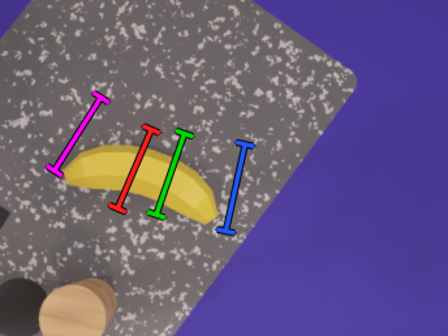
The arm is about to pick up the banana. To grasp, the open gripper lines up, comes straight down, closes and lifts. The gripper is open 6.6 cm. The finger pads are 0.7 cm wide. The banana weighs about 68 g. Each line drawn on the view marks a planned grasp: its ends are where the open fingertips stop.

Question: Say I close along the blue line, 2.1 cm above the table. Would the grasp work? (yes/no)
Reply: no
